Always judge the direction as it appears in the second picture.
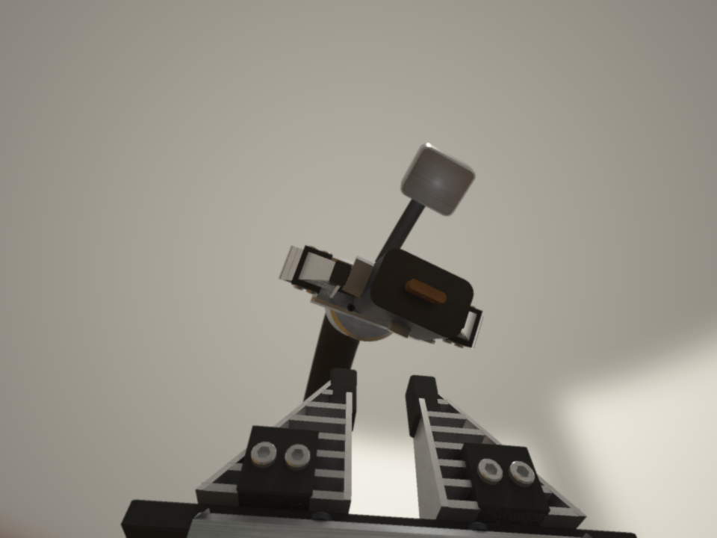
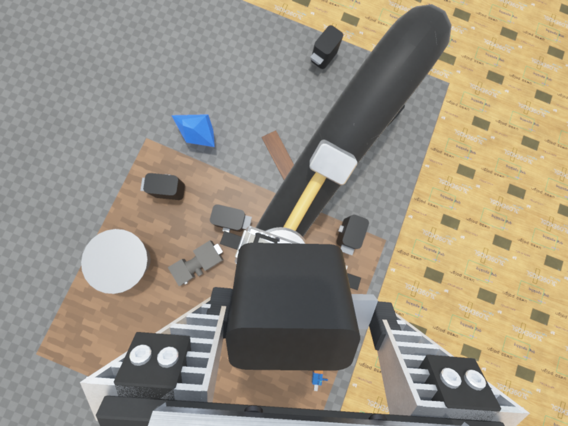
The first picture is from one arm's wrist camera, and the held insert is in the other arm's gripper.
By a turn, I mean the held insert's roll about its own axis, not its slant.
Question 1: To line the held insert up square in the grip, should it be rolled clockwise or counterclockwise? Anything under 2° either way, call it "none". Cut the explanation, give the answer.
Clockwise

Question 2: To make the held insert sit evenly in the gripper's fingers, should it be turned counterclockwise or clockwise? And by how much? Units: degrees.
Clockwise, 5°
